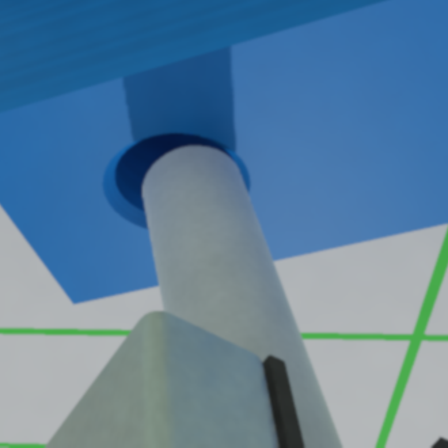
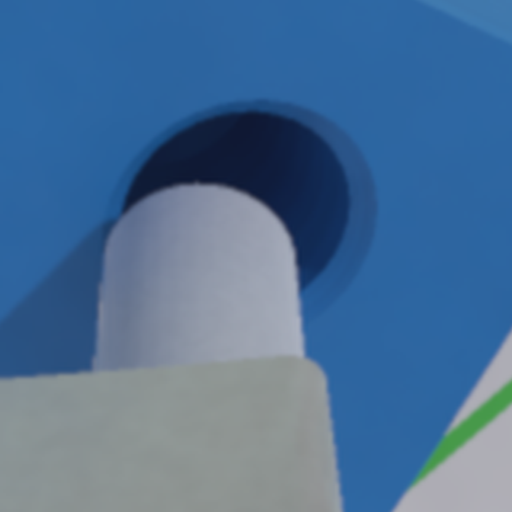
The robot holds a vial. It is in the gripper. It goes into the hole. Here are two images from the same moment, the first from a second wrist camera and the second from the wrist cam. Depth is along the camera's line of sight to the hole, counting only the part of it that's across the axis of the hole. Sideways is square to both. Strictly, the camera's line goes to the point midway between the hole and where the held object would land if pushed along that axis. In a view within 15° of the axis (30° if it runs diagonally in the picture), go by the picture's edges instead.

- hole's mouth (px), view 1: (176, 185)
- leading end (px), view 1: (190, 183)
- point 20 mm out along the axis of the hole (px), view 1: (179, 324)
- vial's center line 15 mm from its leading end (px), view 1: (214, 267)
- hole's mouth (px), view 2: (242, 228)
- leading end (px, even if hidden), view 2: (199, 259)
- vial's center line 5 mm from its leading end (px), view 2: (199, 300)
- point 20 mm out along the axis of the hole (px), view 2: (331, 388)
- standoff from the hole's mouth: 2 mm
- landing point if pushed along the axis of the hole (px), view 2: (190, 242)
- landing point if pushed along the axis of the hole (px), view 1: (190, 169)

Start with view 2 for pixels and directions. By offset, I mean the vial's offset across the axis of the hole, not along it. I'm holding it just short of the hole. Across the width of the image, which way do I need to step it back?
To the right.

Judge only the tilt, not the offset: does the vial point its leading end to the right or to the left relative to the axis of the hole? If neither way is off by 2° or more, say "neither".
right

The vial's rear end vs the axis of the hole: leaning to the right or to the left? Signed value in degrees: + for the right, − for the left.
-13

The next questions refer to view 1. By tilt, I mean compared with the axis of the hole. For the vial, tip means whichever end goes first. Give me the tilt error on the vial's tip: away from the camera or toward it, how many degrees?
Away from the camera, 11°

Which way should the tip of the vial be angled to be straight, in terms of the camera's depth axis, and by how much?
Toward the camera, 11°
